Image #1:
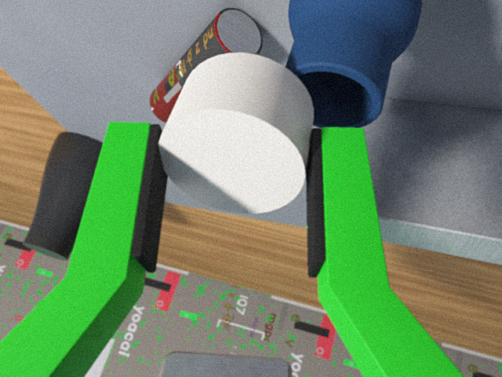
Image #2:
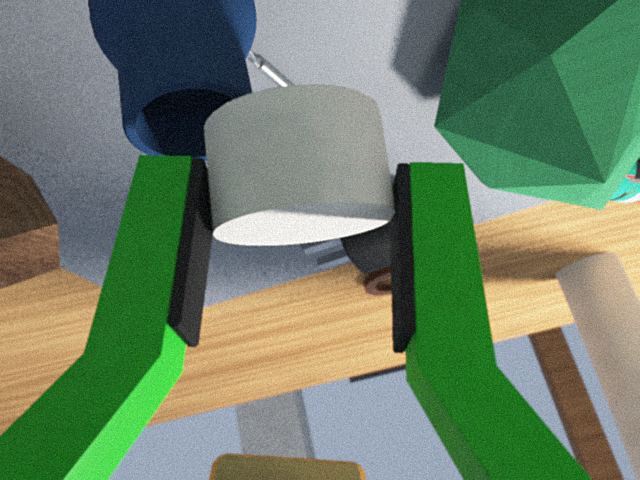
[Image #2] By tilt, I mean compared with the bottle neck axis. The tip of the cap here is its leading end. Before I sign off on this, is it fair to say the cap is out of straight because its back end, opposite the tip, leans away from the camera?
Yes
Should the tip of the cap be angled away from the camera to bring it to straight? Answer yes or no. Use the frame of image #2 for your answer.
yes
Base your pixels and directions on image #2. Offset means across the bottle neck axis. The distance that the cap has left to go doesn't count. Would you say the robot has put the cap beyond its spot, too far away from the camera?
No
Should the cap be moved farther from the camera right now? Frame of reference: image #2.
Yes
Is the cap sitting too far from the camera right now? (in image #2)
No
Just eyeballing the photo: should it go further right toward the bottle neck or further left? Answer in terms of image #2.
It should go further left.
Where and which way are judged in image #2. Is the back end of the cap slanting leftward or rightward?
It slants leftward.
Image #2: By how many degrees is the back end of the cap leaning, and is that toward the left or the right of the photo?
5°, toward the left.
